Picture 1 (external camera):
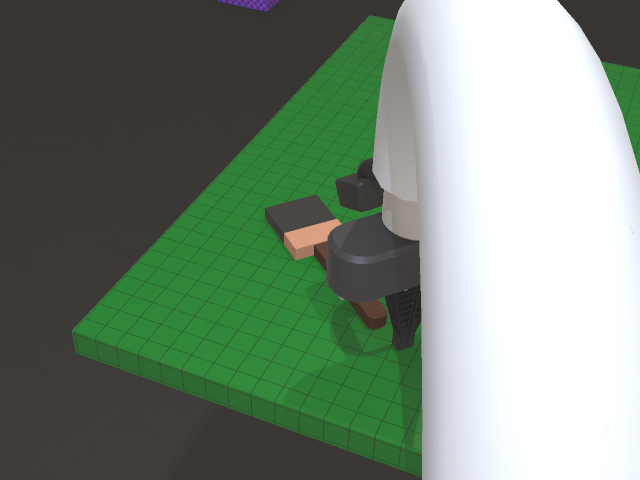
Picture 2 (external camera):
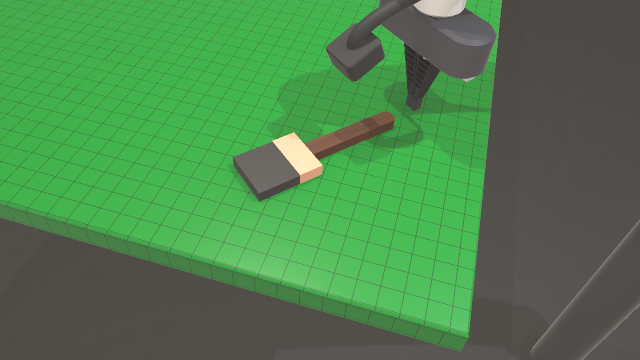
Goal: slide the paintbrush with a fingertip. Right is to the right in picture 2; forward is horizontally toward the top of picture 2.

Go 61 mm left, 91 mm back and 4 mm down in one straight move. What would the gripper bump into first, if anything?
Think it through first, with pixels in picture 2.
Path of the gripper's tip: (412, 106) to (363, 164)
Height above the table: 9 mm to 5 mm
After 30 mm, a finger hits the paintbrush at (393, 115).
Answer: The paintbrush
